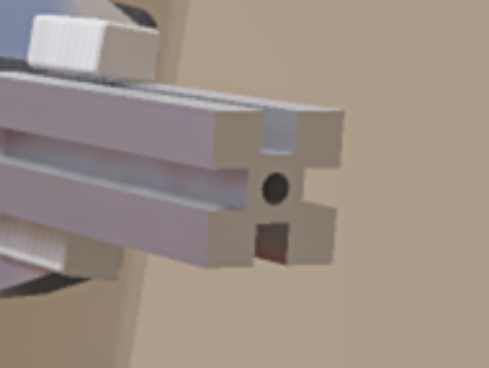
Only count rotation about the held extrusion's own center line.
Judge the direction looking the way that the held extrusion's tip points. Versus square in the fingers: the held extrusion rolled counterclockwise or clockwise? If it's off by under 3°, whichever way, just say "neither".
Clockwise
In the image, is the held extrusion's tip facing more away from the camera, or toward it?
Toward
